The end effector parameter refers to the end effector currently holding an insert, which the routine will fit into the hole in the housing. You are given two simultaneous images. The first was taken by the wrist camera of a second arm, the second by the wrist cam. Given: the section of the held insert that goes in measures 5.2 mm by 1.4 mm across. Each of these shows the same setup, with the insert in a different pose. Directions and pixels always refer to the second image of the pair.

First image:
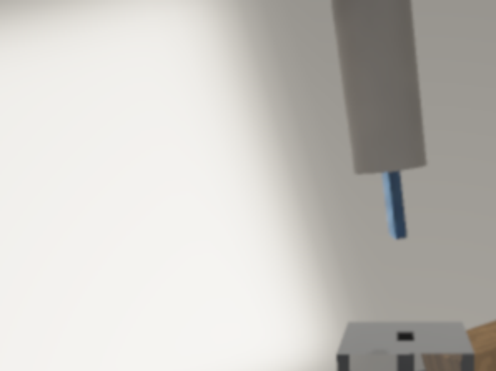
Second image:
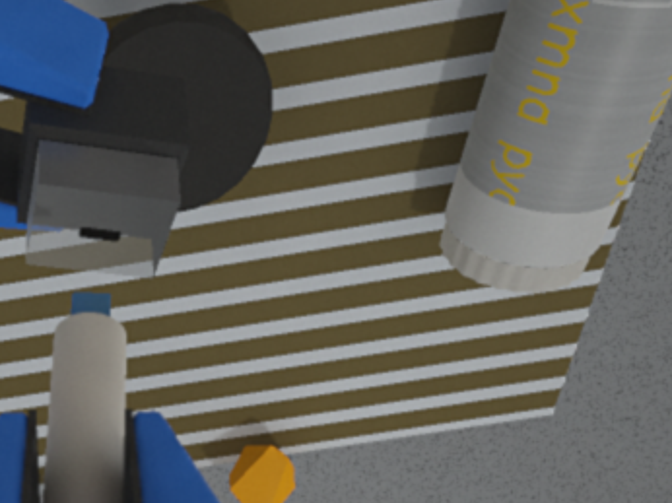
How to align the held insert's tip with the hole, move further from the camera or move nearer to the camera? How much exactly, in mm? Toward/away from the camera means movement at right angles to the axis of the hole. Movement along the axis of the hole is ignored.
1.0 mm further

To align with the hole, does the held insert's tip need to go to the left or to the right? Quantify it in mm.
1.2 mm right

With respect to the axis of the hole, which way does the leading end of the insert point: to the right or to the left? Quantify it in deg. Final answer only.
2 deg right

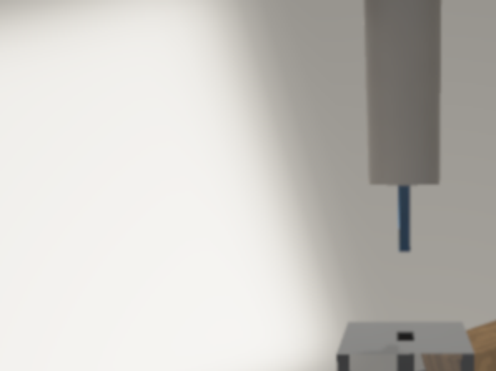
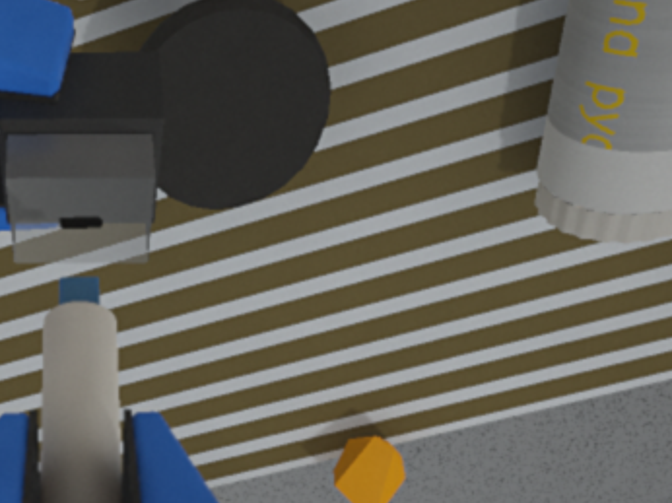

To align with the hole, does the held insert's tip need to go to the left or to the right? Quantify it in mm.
0.3 mm right

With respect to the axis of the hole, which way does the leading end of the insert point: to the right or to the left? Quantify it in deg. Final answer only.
0 deg
